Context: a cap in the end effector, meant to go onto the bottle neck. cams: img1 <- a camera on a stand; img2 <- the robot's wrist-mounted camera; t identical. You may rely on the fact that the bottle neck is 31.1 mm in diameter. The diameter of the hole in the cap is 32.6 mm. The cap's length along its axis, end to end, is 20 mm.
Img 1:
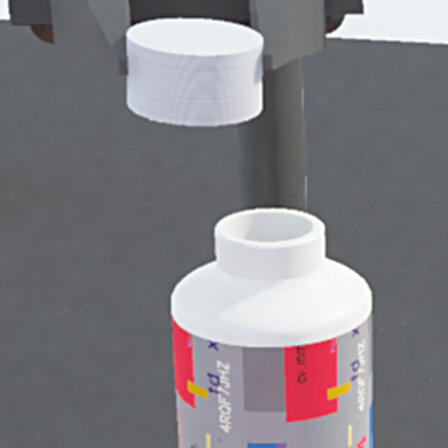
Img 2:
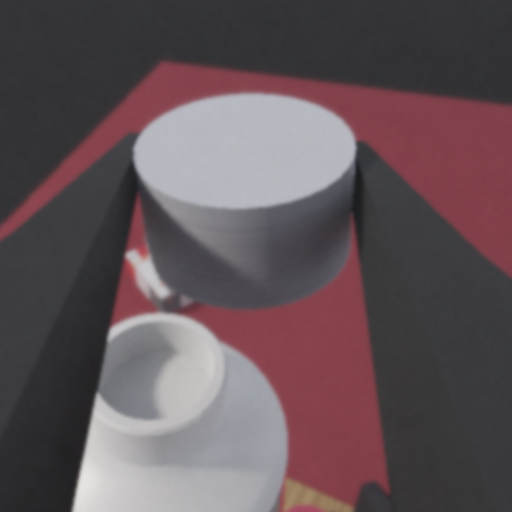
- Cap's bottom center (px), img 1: (195, 105)
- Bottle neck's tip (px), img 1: (269, 226)
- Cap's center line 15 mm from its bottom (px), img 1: (195, 53)
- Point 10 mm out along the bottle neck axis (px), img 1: (268, 194)
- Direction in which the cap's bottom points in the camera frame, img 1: [-0.10, 0.90, 0.42]
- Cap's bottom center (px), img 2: (247, 237)
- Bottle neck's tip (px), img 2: (154, 366)
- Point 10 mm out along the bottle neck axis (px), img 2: (151, 333)
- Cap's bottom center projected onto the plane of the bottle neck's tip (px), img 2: (245, 373)
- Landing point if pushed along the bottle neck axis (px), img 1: (201, 228)

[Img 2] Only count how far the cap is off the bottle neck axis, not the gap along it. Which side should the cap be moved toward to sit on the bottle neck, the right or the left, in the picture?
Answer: left

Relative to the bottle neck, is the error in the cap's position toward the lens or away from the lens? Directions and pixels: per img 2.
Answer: Toward the lens

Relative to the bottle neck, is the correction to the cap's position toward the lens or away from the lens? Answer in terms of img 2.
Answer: Away from the lens

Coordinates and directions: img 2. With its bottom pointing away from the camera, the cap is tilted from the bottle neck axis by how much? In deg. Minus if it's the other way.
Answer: -1

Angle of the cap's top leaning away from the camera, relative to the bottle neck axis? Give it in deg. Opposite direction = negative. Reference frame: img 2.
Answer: 1

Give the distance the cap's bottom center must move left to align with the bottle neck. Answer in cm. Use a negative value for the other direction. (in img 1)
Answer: -1.95

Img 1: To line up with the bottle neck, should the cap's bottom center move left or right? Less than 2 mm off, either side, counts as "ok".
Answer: Right
